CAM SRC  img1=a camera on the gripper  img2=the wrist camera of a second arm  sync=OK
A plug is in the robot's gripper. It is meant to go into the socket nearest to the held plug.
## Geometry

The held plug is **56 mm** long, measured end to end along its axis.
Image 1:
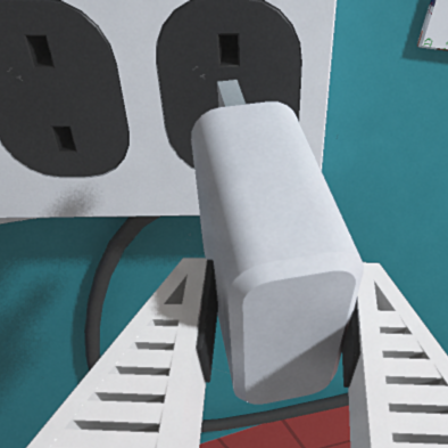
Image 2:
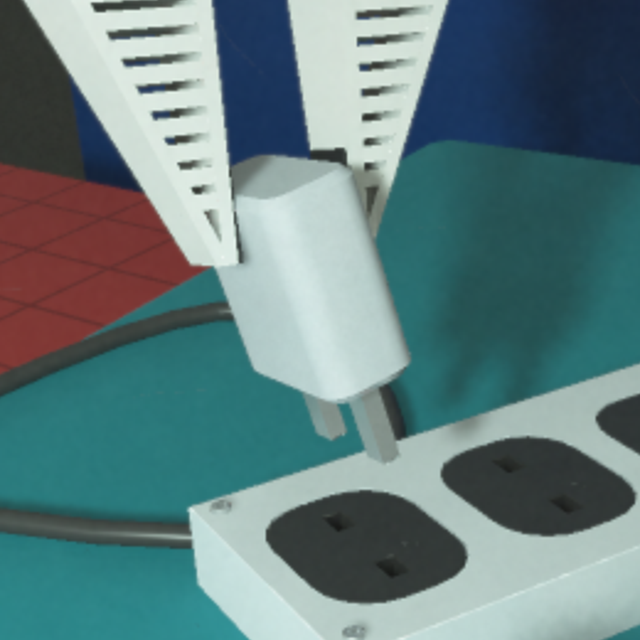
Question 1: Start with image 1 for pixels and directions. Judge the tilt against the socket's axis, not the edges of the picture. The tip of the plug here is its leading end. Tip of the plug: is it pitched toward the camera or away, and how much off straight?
Toward, 10°
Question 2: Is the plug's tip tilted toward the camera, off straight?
Yes.
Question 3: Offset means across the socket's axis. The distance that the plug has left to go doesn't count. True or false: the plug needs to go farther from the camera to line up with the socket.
False
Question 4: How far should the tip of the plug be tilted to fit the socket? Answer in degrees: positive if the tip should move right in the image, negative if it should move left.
+12°
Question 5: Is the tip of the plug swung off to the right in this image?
No.
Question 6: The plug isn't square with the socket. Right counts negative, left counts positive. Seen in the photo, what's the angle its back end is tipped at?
-12°
